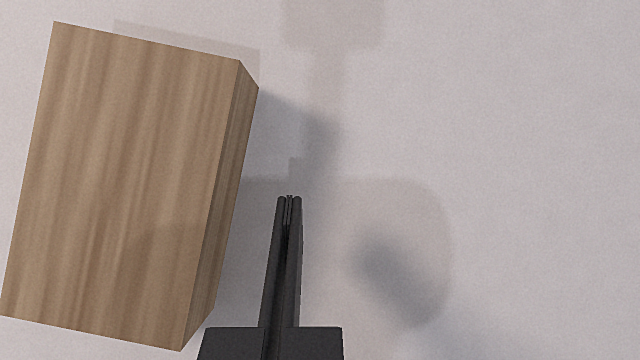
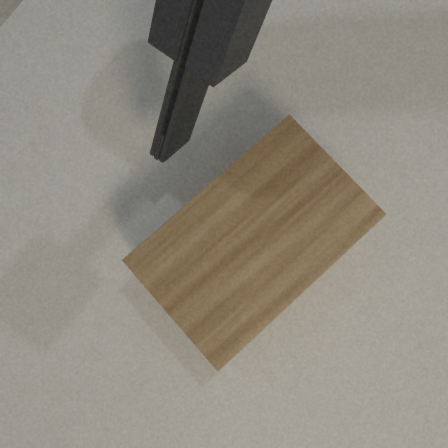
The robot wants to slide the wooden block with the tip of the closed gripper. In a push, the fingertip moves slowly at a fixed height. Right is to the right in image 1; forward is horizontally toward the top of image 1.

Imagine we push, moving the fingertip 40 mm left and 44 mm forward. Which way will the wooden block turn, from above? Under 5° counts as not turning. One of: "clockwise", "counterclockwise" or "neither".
counterclockwise

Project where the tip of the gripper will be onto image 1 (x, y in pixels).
(179, 100)

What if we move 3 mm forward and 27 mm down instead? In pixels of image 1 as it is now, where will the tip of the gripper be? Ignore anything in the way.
(295, 206)

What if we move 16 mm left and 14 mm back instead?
(247, 259)

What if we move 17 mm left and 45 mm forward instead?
(244, 97)

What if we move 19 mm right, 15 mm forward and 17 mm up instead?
(347, 181)
